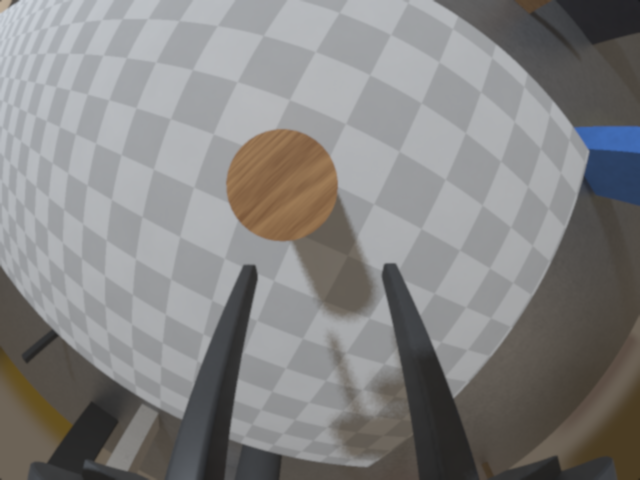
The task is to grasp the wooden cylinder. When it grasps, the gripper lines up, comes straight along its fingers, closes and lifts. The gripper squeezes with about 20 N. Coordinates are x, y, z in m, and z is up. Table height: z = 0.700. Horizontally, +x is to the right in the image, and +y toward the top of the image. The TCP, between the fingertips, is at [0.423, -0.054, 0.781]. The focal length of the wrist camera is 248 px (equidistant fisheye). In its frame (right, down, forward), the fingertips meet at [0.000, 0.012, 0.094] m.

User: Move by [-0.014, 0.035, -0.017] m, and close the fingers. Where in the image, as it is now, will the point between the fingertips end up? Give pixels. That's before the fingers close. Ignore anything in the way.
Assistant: [286, 176]

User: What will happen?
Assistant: It's held firmly, and lifts cleanly.
